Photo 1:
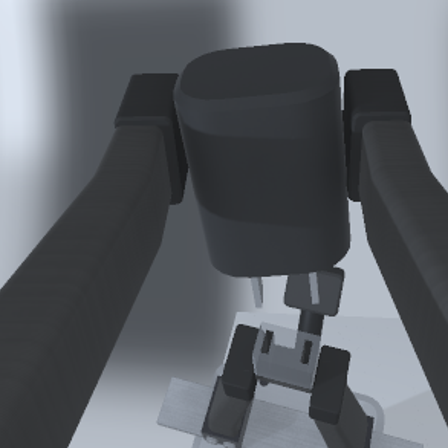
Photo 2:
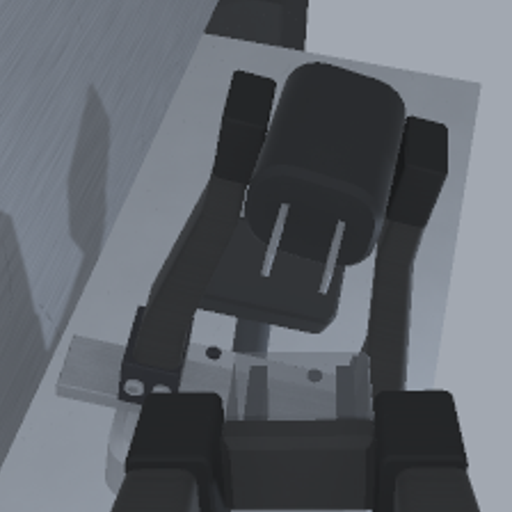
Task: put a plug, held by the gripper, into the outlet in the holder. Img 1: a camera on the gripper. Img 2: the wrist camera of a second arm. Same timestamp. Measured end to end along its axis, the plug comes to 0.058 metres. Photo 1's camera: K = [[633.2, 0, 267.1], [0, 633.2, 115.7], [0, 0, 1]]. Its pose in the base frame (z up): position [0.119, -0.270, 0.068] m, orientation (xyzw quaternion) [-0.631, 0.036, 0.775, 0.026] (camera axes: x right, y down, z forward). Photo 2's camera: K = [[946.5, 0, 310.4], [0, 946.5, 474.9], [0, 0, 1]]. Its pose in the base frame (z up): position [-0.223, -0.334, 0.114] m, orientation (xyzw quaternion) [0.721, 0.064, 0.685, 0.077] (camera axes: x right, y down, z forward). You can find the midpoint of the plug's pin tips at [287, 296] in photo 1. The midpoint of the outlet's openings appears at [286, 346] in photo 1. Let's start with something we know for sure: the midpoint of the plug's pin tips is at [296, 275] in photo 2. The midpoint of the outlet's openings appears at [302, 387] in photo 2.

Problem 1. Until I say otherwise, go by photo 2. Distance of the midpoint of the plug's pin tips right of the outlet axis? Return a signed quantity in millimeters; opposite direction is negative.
-2.0
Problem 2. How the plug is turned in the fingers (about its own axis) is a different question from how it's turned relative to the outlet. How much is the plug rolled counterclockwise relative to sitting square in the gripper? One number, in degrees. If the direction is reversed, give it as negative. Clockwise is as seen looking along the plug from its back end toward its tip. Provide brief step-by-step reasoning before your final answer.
Across its tip, its midline runs from [263, 265] to [328, 285]
Square in the fingers, that would run from [263, 265] to [328, 285]
So it's rolled about 0°
So: 0
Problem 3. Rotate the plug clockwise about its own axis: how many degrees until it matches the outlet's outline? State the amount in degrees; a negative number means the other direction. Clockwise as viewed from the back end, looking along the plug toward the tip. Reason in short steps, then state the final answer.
Across its tip, its midline runs from [263, 265] to [328, 285]
Matched to the outlet, that would run from [262, 272] to [329, 278]
So it's rolled about 16° counterclockwise
So: 16
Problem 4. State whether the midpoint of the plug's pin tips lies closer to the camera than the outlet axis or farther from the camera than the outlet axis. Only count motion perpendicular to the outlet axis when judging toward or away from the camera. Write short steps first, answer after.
Tip at [296, 275], outlet at [302, 387]
Gap along the axis ≈ 61.5 mm
Pushed straight in, it lands at [286, 434]
Its miss has a component of 47.6 px farther from the camera
Scale that way ≈ 5.65 px/mm
Offset = 47.6 / 5.65 = 8.4 mm
So: Farther
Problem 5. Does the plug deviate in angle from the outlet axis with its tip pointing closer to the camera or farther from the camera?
Farther
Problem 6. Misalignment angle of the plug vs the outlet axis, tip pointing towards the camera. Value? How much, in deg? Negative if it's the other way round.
-21
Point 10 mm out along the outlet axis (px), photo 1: [286, 335]
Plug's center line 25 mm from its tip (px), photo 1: [275, 210]
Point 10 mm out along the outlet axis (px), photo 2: [303, 355]
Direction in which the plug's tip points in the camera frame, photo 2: [-0.19, 0.81, -0.56]
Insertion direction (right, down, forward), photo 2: [-0.01, 0.57, -0.82]
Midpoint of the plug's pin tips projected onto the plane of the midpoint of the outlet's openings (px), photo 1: [288, 375]
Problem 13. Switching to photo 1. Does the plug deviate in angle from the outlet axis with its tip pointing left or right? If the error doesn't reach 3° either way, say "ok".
Right
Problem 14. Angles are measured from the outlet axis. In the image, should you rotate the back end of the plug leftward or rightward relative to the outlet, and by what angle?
Rightward, 5°
